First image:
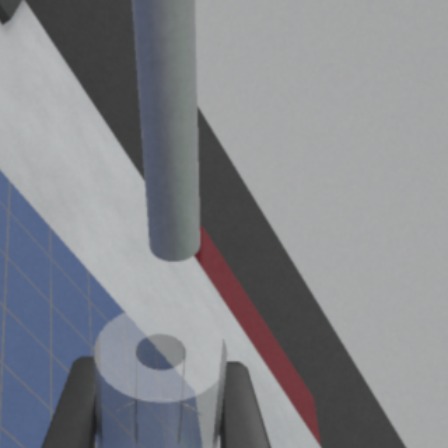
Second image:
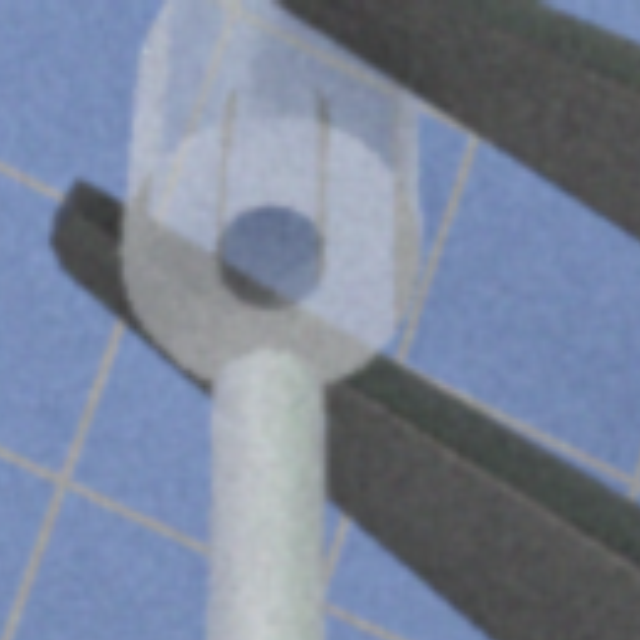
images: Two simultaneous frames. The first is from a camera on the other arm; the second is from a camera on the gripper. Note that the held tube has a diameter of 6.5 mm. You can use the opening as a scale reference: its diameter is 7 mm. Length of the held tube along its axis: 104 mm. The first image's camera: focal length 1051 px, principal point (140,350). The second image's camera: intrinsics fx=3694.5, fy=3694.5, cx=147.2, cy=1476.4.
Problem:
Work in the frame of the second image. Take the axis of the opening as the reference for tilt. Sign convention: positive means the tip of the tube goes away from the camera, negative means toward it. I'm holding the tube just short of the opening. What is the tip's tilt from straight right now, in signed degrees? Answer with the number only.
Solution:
-5
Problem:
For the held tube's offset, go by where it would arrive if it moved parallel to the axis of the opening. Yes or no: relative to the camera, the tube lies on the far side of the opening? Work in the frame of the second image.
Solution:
No
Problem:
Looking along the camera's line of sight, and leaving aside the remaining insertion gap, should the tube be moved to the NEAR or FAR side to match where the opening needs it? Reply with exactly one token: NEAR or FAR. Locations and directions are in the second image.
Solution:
FAR
